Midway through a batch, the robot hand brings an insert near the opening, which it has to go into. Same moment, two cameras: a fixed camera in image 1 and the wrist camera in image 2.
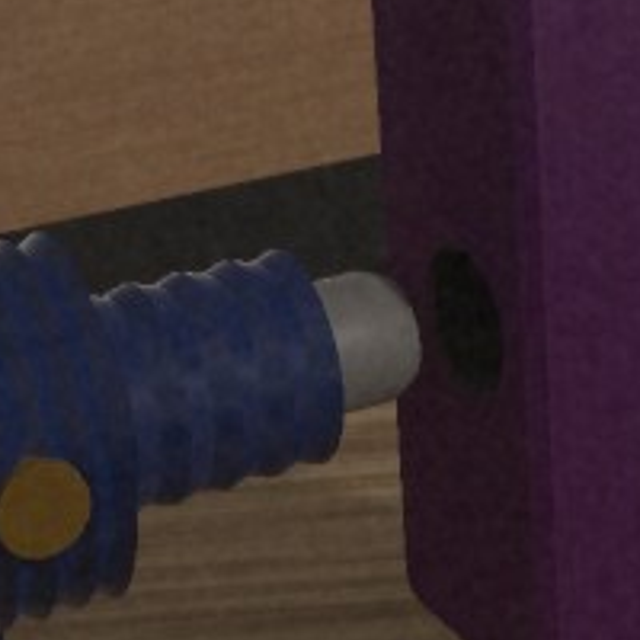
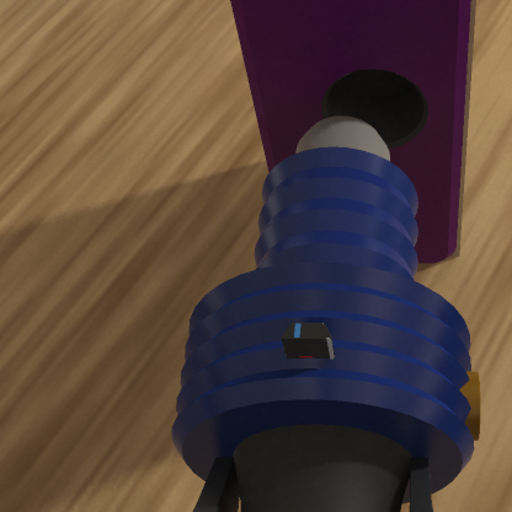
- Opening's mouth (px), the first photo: (463, 322)
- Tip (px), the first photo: (395, 330)
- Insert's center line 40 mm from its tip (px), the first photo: (68, 414)
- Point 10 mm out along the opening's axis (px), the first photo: (387, 342)
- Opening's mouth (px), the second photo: (375, 111)
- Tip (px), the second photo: (344, 143)
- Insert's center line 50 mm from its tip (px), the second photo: (327, 409)
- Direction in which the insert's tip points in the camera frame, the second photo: [0.00, -0.86, 0.51]
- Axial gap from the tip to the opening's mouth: 6.4 mm
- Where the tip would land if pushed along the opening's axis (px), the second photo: (345, 116)
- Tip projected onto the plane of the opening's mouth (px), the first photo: (442, 318)
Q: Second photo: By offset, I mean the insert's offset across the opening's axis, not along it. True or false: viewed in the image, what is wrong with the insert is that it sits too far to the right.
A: False
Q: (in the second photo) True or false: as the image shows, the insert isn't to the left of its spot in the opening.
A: False
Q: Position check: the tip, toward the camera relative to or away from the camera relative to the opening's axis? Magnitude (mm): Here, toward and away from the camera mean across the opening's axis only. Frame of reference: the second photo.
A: Away, 1.6 mm
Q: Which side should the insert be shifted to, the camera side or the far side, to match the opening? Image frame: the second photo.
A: The camera side, 1.6 mm.
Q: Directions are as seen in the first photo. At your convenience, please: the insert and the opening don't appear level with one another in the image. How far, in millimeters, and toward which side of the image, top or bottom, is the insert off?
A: Toward the top, 1.1 mm
